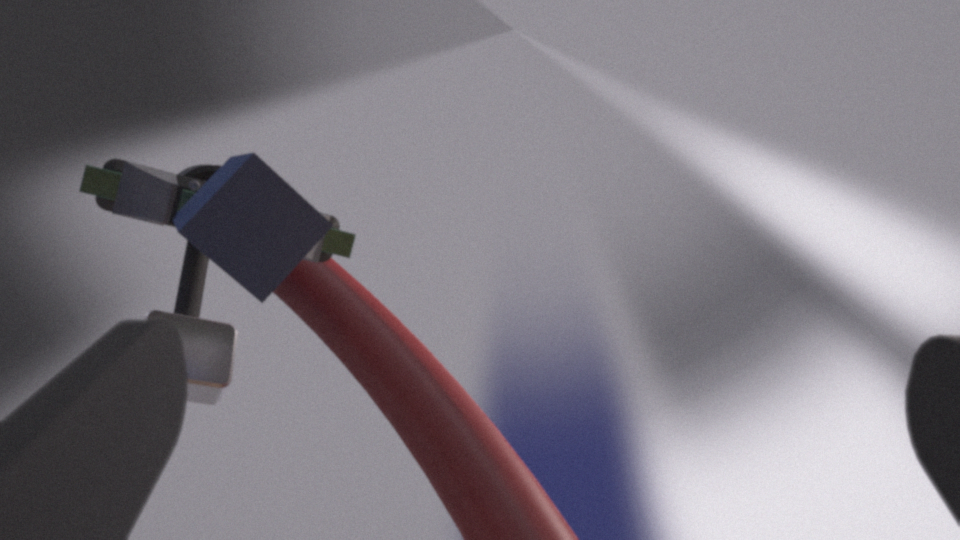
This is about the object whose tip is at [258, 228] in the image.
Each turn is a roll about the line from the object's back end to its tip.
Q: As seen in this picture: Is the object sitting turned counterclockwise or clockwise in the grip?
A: Clockwise
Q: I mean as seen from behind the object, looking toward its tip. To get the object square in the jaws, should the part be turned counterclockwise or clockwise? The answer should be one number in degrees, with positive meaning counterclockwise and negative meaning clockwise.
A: -28
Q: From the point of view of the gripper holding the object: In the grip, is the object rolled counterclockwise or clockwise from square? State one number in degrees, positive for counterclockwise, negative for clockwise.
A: 28
